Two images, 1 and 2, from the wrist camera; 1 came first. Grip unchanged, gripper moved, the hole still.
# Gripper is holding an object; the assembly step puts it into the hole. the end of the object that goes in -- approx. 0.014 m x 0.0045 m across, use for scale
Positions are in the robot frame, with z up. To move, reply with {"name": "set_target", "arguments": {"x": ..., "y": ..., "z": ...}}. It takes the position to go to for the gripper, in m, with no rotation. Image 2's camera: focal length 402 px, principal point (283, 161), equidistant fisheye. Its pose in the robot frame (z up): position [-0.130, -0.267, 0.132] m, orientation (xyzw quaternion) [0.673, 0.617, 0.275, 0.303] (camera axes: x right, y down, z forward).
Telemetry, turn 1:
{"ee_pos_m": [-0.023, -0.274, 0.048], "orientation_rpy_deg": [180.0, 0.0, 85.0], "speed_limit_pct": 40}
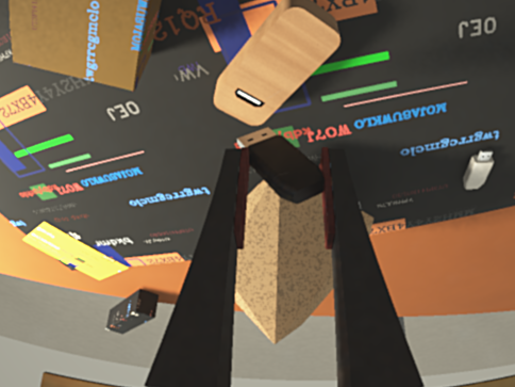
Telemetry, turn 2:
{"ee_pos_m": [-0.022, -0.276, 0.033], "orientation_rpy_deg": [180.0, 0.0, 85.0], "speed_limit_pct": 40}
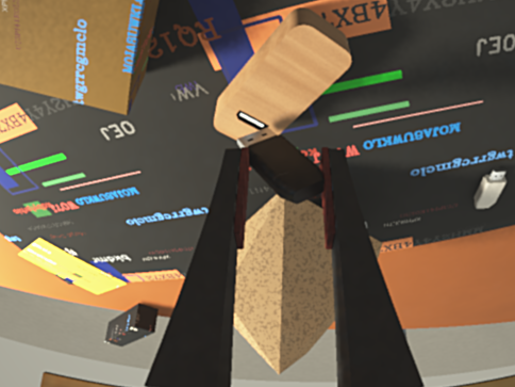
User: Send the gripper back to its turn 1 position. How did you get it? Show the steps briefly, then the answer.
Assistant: Now at [-0.022, -0.276, 0.033]
Move by [-0.001, 0.002, 0.015]
x: -0.022 - 0.001 = -0.023
y: -0.276 + 0.002 = -0.274
z: 0.033 + 0.015 = 0.048
Final answer: {"name": "set_target", "arguments": {"x": -0.023, "y": -0.274, "z": 0.048}}
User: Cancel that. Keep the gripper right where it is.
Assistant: {"name": "set_target", "arguments": {"x": -0.022, "y": -0.276, "z": 0.033}}
